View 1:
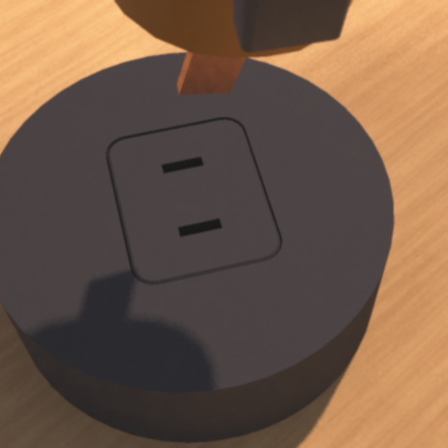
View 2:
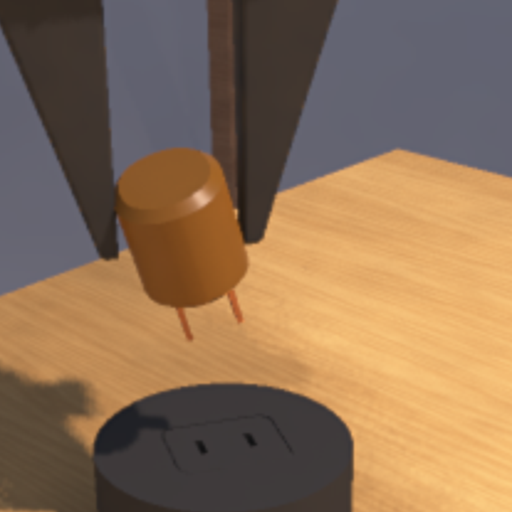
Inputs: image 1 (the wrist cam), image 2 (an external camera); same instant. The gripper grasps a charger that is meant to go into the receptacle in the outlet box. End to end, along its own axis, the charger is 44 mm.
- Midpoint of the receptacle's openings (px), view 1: (191, 195)
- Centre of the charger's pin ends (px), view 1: (195, 43)
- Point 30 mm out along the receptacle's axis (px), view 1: (177, 56)
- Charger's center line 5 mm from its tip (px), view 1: (202, 19)
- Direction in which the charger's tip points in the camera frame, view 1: [-0.24, 0.28, 0.93]
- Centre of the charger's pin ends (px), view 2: (213, 325)
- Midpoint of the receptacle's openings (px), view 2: (225, 443)
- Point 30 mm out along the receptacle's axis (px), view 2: (222, 336)
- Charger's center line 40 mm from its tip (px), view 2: (168, 192)
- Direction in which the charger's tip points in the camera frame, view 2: [0.30, 0.74, 0.60]
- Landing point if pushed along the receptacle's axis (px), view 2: (217, 448)
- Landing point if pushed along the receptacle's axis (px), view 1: (206, 206)
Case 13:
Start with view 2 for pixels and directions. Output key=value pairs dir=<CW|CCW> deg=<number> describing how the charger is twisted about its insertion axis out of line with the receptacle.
dir=CW deg=3
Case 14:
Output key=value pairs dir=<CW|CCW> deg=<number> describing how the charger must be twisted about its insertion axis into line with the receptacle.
dir=CCW deg=3
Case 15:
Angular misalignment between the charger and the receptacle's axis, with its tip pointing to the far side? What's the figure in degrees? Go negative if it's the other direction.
14
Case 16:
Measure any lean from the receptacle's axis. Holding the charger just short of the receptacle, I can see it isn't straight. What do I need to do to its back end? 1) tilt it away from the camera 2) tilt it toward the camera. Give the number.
1
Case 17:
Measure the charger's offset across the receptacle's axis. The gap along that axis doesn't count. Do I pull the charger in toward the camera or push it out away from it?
Push it out away from the camera, 2.6 mm.
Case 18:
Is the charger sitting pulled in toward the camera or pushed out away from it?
Pulled in toward the camera, 2.6 mm.
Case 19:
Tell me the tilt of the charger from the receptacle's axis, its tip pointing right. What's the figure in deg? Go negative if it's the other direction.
13
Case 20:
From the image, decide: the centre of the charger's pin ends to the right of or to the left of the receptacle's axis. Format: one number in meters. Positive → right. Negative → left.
-0.0022
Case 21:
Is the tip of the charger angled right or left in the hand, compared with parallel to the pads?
Right
